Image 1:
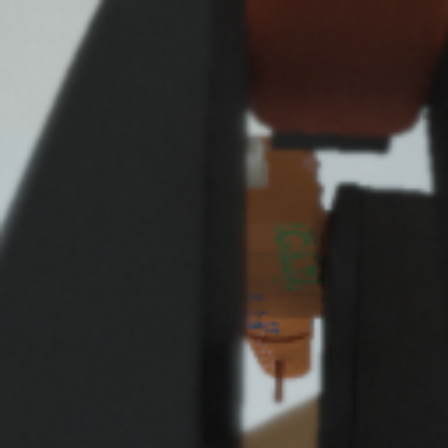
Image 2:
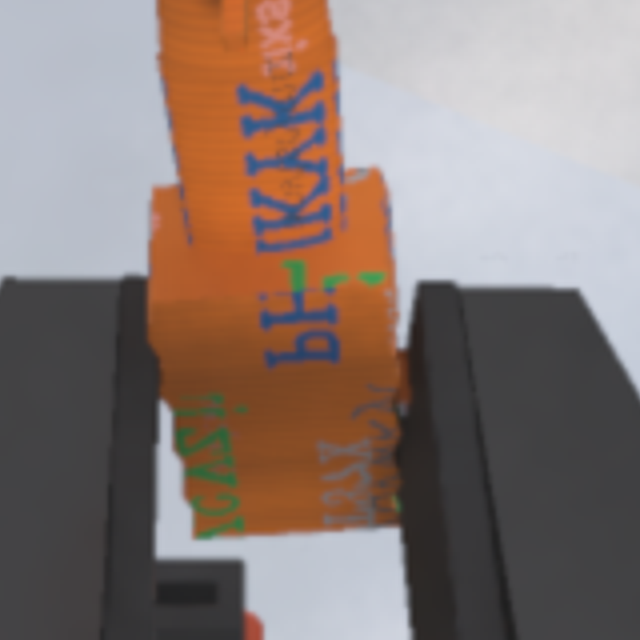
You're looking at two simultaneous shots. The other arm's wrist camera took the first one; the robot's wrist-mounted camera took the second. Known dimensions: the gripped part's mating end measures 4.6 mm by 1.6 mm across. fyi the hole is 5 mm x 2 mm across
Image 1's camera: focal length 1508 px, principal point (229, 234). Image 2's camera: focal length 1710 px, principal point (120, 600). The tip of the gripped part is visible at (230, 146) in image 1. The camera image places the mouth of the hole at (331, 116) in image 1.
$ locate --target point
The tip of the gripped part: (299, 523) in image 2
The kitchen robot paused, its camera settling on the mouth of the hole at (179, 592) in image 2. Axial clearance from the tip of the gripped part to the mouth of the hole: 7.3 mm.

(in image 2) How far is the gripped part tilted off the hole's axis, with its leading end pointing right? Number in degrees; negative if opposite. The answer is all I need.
6.0
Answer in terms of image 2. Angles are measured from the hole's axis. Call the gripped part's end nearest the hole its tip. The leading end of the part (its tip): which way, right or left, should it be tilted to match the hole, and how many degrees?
Left, 6.0°
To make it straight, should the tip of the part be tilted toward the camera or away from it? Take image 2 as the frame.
The tip should be tilted 7.5° toward the camera.
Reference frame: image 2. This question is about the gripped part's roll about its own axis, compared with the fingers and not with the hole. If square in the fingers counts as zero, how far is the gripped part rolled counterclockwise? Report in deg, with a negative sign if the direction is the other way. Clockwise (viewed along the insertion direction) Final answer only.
0.7
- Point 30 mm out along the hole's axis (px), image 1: (316, 235)
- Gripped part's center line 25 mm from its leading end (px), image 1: (262, 271)
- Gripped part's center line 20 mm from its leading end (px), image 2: (276, 325)
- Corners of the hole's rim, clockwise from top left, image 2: (142, 580), (217, 580), (217, 604), (142, 603)
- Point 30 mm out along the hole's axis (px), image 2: (175, 250)
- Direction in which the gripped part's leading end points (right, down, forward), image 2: [0.15, 0.49, 0.86]
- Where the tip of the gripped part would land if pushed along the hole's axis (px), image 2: (293, 593)
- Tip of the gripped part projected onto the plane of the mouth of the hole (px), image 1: (228, 112)
